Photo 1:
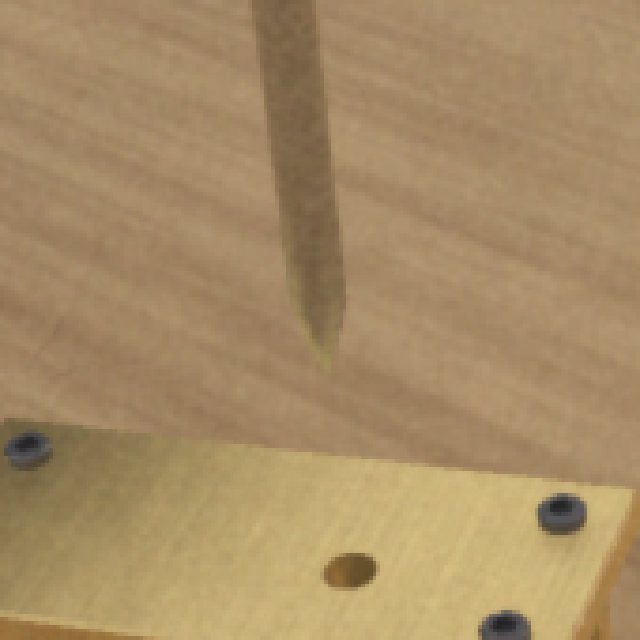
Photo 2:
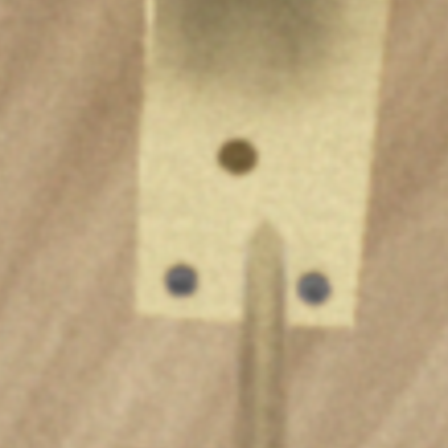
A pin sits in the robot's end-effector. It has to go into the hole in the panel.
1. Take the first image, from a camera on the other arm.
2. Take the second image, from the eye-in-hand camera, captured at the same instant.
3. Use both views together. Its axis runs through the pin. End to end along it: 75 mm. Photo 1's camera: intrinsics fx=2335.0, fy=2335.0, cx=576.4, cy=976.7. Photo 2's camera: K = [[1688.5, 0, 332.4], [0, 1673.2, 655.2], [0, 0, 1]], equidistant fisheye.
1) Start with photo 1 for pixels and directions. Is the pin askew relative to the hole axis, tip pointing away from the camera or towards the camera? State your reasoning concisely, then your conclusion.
Tip at (327, 371)
30 mm back along its center line: (285, 24)
If it were straight, that would be at (253, 16)
The difference has a component of 12.1 px towards the camera
At about 6.64 px/mm, that's 12.1 / 6.64 = 1.8 mm
Its tail end leans asin(1.8 / 30) = 3° that way, so its tip points away from the camera
Final answer: Away
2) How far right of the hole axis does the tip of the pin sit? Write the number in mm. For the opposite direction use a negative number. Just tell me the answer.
1.6
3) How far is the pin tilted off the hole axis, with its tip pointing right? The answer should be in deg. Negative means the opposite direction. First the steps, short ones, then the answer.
Tip at (327, 371)
30 mm back along its center line: (285, 24)
If it were straight, that would be at (253, 16)
The difference has a component of 30.0 px right
At about 14.05 px/mm, that's 30.0 / 14.05 = 2.1 mm
Its tail end leans asin(2.1 / 30) = 4° that way, so its tip points left
Final answer: -4
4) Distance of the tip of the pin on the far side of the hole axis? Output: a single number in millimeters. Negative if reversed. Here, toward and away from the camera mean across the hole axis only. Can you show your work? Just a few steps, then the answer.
Photo 1: tip at (327, 371), hole at (350, 571)
Photo 2: tip at (266, 220), hole at (237, 157)
Let g be the gap along the axis, d the offset away from photo 1's camera, and s the offset to the right in photo 1
s ≈ 1.6 mm
In photo 1 it looks 16.0 mm out along the axis: 0.79 g + 0.62 d = 16.0
In photo 2 it looks 3.1 mm across the axis (right is positive): 0.91 d + 0.42 s = 3.1
Solving: g = 18.2 mm, d = 2.7 mm
Final answer: 2.7
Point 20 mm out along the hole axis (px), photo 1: (307, 375)
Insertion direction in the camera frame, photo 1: [0.10, 0.65, 0.75]
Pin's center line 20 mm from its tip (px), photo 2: (263, 316)
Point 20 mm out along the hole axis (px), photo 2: (237, 223)
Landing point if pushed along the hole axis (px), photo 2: (264, 160)
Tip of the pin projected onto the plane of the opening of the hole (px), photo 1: (364, 549)
